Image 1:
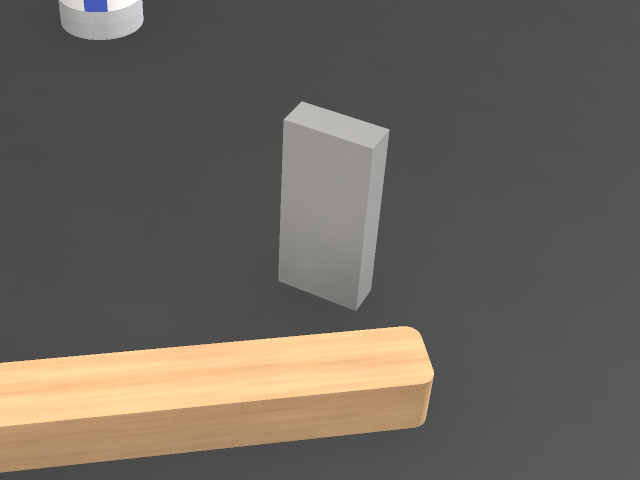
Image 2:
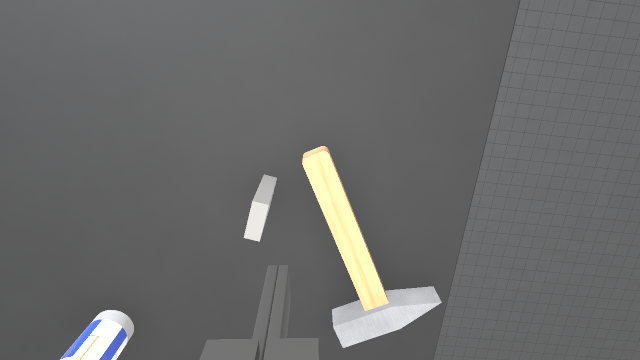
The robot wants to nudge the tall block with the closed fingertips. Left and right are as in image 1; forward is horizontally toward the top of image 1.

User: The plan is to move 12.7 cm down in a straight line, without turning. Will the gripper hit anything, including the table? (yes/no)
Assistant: no
